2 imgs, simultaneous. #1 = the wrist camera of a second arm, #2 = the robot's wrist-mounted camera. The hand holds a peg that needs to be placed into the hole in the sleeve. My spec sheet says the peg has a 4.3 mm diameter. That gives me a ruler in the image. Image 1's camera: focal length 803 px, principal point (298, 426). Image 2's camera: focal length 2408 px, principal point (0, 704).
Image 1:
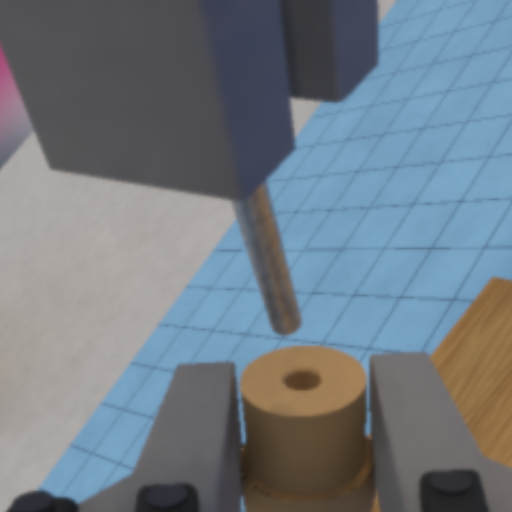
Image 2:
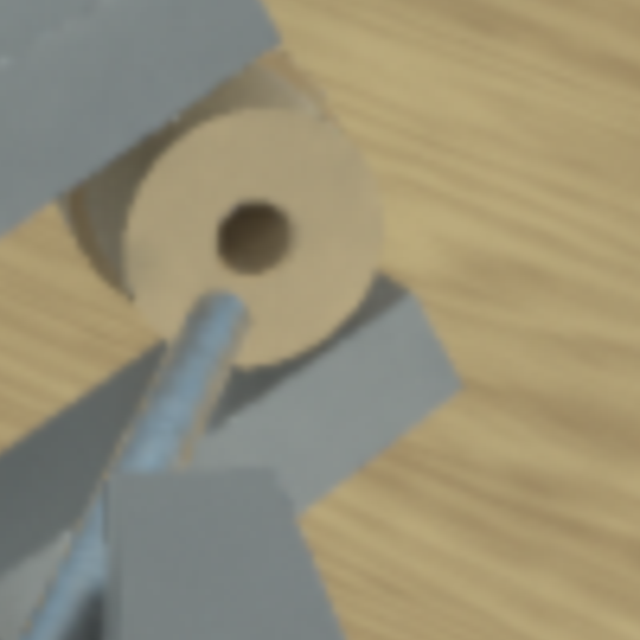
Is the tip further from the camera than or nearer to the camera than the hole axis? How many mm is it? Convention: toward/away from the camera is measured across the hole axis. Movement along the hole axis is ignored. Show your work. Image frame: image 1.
Image 1: tip at (286, 323), hole at (303, 378)
Image 2: tip at (221, 317), hole at (255, 240)
Let g be the gap along the axis, d the offset away from image 1's camera, and s the offset to the right in image 1
s ≈ -1.9 mm
In image 1 it looks 7.5 mm out along the axis: 0.83 g + 0.56 d + 0.01 s = 7.5
In image 2 it looks -4.9 mm across the axis (right is positive): 0.99 d - 0.14 s = -4.9
Solving: g = 12.6 mm, d = -5.2 mm
=> 5.2 mm nearer
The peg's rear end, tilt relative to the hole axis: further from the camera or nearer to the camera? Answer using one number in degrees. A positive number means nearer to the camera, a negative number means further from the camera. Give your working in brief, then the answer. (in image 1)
If it were straight, the peg would be seen about 60° from end-on
It's seen about 36° from end-on
Its rear end leans 60 - 36 = 24° nearer to the camera, so its tip points further from the camera
=> +24
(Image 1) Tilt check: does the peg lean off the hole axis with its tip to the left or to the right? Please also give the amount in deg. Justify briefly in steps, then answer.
Tip at (286, 323)
20 mm back along its center line: (258, 224)
If it were straight, that would be at (277, 179)
The difference has a component of 20.7 px to the left
At about 8.52 px/mm, that's 20.7 / 8.52 = 2.4 mm
Its rear end leans asin(2.4 / 20) = 7° that way, so its tip points to the right
=> 7 degrees right
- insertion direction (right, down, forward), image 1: [0.05, 0.80, 0.60]
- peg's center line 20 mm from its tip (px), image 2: (151, 458)
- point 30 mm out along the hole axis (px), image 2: (375, 390)
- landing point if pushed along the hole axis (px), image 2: (180, 258)
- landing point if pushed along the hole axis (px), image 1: (291, 399)
